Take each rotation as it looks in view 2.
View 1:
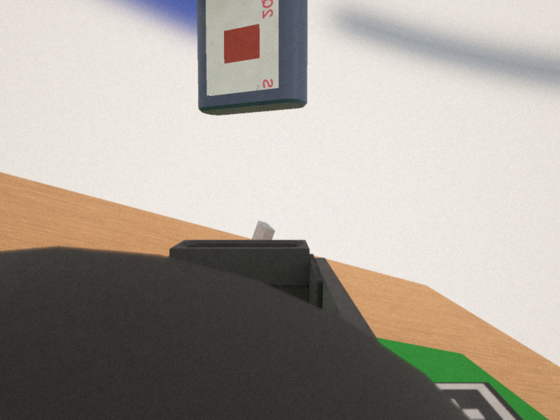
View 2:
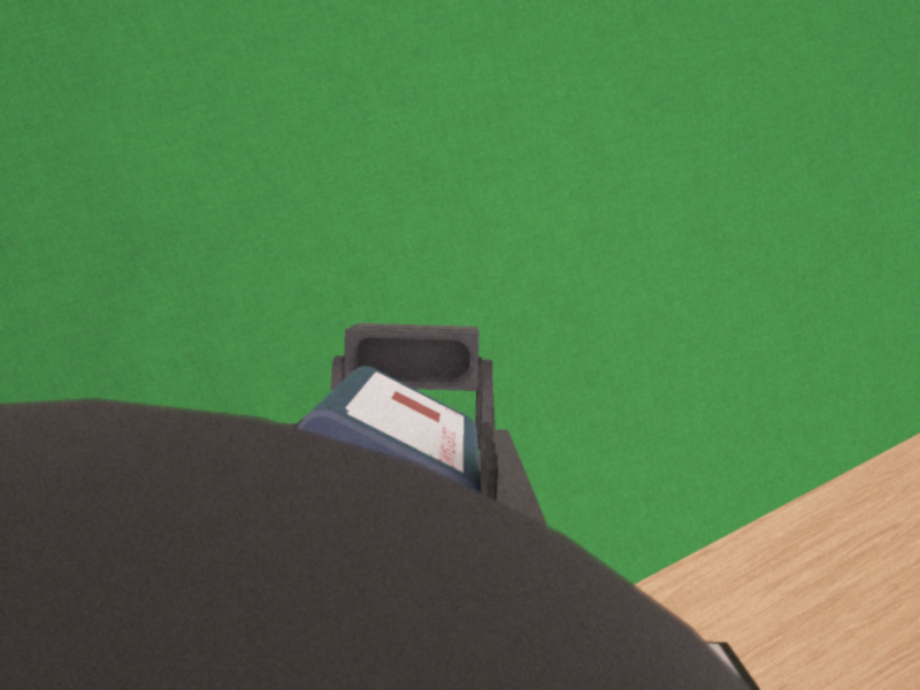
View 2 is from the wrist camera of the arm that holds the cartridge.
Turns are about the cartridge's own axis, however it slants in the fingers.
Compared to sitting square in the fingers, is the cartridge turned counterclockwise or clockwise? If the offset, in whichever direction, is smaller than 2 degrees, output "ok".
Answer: Clockwise
